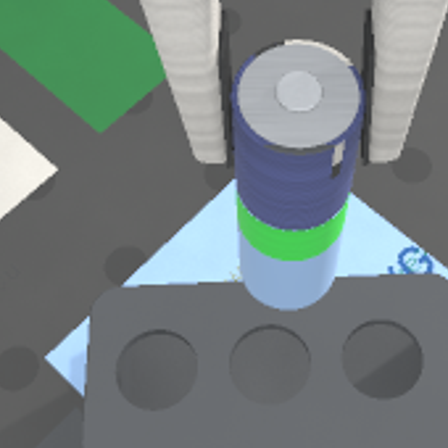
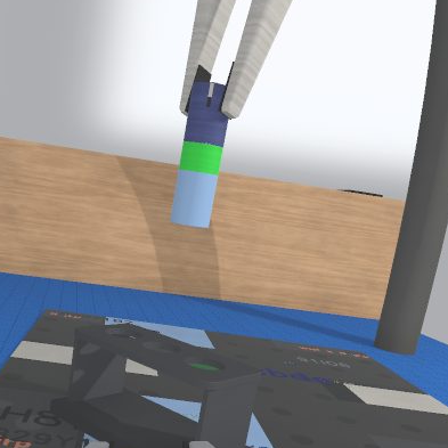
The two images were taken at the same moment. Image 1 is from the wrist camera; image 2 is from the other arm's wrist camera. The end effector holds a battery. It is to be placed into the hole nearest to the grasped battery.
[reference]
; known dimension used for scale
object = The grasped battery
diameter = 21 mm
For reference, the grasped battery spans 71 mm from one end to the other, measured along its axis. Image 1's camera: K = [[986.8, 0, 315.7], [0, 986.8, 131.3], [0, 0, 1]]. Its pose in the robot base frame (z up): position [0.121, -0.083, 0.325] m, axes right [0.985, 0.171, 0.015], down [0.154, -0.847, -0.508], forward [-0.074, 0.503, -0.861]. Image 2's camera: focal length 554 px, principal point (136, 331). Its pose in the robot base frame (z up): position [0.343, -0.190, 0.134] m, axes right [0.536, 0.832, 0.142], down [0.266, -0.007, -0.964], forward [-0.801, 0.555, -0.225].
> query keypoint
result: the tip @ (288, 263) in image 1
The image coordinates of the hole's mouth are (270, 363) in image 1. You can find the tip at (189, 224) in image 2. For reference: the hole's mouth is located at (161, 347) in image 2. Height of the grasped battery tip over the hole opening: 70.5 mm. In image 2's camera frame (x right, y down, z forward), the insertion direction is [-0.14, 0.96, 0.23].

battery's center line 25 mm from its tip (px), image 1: (291, 215)
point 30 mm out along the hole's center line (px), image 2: (169, 296)
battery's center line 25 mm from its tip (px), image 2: (197, 177)
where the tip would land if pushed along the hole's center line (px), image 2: (168, 349)
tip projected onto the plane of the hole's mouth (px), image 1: (290, 363)
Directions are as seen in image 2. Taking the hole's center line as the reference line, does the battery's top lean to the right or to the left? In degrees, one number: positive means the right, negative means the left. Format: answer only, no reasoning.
1
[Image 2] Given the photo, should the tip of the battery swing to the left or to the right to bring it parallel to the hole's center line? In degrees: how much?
1° right
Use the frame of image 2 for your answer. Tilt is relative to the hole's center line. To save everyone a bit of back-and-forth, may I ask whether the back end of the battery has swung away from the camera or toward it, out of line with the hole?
Toward
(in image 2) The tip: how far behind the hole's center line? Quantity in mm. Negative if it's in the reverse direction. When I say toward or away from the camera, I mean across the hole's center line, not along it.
-3.8
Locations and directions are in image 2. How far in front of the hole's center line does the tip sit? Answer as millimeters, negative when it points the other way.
3.8
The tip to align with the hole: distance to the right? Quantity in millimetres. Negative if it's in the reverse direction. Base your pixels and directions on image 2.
-4.3
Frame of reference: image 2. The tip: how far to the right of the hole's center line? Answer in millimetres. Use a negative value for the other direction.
4.3
